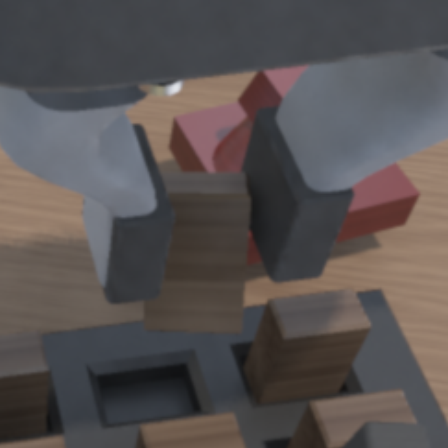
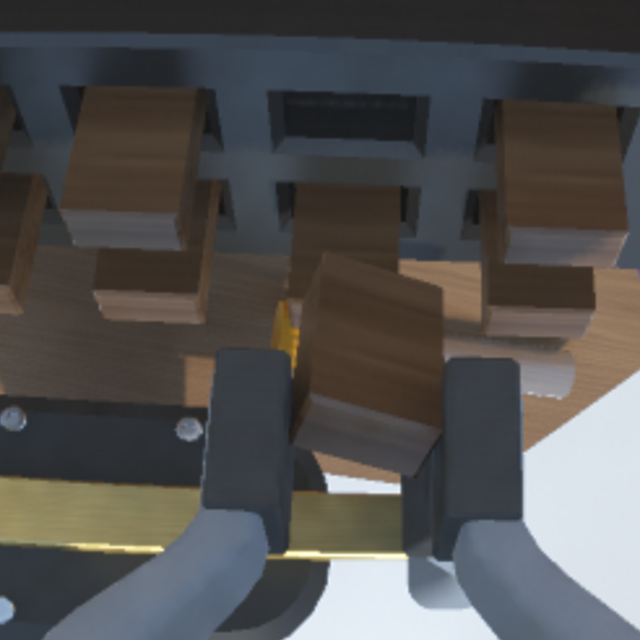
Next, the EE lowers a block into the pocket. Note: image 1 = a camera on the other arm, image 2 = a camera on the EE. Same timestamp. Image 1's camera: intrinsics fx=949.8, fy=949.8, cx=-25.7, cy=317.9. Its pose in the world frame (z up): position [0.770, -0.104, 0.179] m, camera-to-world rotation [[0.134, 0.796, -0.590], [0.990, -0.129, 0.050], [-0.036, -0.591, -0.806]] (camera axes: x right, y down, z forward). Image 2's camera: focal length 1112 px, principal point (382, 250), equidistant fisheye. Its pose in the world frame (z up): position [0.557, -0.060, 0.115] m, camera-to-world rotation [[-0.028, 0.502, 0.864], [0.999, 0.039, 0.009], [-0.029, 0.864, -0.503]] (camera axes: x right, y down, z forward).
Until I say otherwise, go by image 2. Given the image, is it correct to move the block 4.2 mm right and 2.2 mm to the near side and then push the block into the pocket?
Not yet. That move goes the wrong way. Swing the block's tail end 21° to the far side, pivoting on its leading end. Turn it 18° counterclockwise, as seen from its tail end. Shift the block 4.2 mm left and 2.2 mm to the near side. Then guide it straight in.
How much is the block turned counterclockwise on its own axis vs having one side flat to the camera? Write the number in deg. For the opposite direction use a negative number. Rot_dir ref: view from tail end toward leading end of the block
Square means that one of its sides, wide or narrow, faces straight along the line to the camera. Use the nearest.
-18
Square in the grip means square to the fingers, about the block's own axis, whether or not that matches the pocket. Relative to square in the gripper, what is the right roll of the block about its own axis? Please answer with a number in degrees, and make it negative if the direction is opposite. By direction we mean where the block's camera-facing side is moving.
18
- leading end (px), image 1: (192, 320)
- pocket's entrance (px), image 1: (149, 387)
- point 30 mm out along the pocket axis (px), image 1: (169, 290)
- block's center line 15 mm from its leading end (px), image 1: (195, 241)
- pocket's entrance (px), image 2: (348, 126)
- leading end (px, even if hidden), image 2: (372, 291)
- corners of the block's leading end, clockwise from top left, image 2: (328, 252), (436, 286), (414, 327), (309, 295)
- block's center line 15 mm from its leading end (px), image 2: (367, 375)
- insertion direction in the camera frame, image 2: [0.03, -0.86, 0.50]
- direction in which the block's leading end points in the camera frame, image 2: [0.03, -0.62, 0.78]
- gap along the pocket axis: 23.9 mm
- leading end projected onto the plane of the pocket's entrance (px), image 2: (378, 137)
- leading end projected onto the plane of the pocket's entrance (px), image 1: (173, 395)
